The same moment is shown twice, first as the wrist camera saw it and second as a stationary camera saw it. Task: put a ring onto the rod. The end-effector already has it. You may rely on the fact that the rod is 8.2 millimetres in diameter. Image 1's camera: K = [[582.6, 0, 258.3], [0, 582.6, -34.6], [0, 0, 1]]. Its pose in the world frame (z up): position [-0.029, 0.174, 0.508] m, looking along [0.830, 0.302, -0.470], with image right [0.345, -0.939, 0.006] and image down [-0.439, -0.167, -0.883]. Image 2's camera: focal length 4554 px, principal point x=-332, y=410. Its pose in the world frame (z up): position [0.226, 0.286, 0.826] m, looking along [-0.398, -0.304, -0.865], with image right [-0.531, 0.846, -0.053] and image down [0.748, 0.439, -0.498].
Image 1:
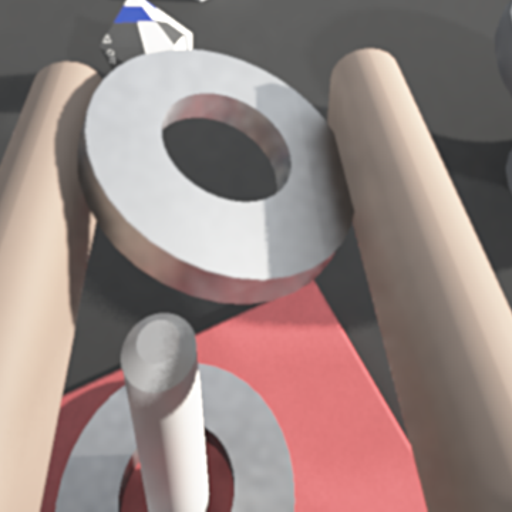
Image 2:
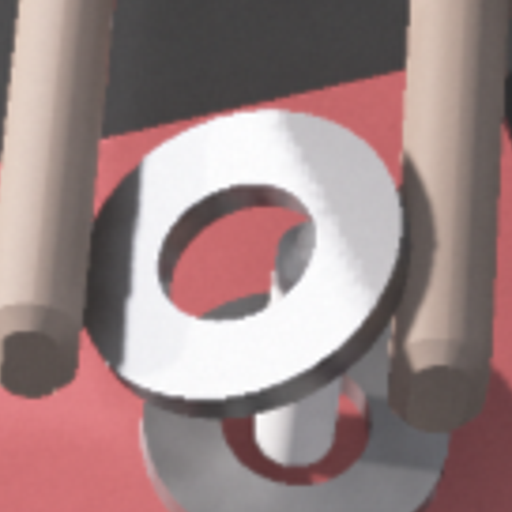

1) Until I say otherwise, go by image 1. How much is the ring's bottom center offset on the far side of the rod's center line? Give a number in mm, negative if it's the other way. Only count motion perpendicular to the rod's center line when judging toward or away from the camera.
11.3
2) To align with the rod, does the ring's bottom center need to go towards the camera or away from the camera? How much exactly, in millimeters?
11.3 mm towards
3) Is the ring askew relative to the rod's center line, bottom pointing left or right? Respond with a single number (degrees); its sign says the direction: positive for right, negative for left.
-21.4
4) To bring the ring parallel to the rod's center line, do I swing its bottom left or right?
Right
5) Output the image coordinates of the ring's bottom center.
x=215, y=167
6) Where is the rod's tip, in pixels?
x=158, y=341
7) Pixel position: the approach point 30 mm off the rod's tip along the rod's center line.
x=131, y=134
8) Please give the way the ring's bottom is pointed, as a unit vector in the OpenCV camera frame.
[-0.38, 0.82, 0.43]
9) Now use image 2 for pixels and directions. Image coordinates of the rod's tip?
x=319, y=245
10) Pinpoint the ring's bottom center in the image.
x=250, y=276
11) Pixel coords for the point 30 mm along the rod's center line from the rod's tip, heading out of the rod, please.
x=342, y=73
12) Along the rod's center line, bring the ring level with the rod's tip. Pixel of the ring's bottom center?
x=242, y=344
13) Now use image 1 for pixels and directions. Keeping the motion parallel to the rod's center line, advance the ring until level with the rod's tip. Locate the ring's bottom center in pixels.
x=218, y=239
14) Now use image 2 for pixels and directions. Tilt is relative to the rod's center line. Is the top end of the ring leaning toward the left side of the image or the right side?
Left side
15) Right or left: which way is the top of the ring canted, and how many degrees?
Left, 21.7 degrees
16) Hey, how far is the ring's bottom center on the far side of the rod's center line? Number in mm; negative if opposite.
-12.3
